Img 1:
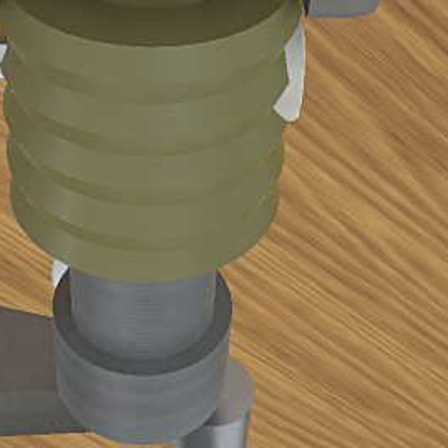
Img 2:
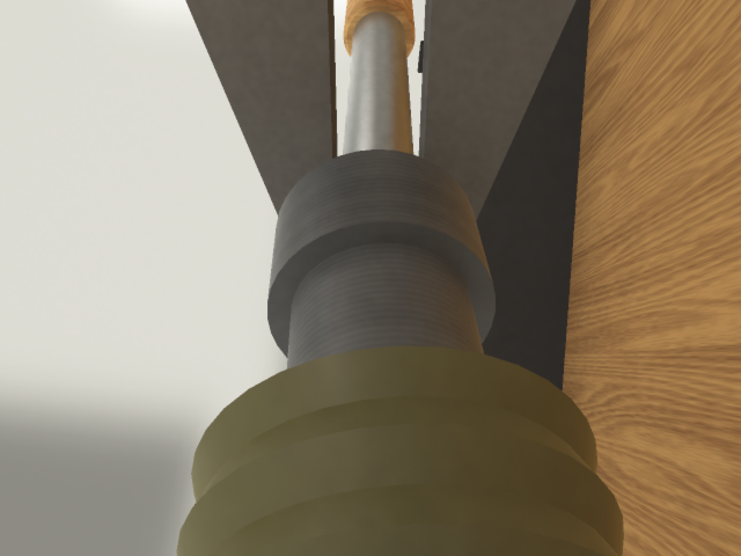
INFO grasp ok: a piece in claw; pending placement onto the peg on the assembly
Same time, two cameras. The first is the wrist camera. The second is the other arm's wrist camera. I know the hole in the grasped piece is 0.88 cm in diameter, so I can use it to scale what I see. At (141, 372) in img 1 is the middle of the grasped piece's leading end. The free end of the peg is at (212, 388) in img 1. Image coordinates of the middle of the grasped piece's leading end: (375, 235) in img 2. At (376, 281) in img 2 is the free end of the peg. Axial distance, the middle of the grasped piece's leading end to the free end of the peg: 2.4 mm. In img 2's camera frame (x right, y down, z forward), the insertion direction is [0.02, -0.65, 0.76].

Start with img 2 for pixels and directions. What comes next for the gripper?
Tilt the piece's back end 3 degrees left, pivoting on its leading end. Move the piece 7 mm farther from the camera. Then push it straight on.
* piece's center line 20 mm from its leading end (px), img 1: (144, 215)
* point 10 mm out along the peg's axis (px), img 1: (219, 321)
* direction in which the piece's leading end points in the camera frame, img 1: [-0.01, 0.83, 0.55]
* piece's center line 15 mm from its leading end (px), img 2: (386, 372)
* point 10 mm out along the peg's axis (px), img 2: (376, 363)
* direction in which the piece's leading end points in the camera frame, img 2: [-0.03, -0.64, 0.77]
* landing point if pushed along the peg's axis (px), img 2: (375, 218)
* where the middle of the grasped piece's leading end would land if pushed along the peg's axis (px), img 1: (140, 387)

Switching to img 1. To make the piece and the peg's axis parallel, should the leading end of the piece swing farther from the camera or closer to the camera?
farther
